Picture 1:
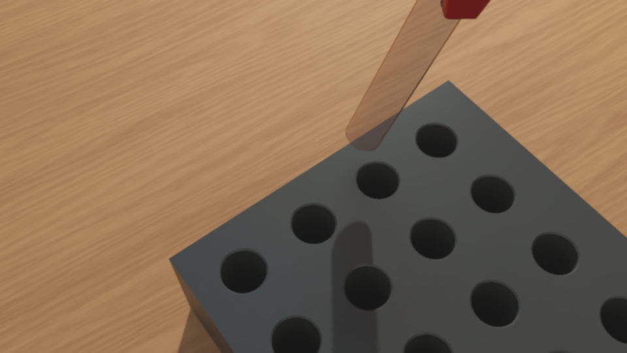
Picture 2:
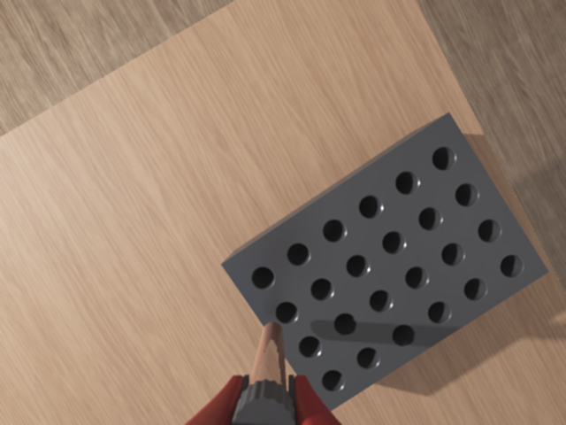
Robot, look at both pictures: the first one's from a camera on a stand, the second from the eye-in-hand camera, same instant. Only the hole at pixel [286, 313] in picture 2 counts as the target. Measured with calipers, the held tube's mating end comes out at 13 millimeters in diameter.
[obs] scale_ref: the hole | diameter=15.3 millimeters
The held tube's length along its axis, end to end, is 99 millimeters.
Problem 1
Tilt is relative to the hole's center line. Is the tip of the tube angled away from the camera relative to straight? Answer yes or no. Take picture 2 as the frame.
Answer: yes
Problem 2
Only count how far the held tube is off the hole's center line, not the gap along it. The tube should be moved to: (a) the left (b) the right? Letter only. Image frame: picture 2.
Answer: b
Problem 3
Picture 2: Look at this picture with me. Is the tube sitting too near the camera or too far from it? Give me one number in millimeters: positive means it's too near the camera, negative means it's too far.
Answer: -6.0 mm
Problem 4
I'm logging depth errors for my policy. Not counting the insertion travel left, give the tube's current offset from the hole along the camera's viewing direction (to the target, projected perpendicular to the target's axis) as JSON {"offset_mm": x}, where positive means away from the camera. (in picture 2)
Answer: {"offset_mm": 6.0}
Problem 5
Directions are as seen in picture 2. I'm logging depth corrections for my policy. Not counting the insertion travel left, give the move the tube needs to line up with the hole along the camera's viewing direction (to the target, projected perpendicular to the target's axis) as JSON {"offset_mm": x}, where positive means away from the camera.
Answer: {"offset_mm": -6.0}
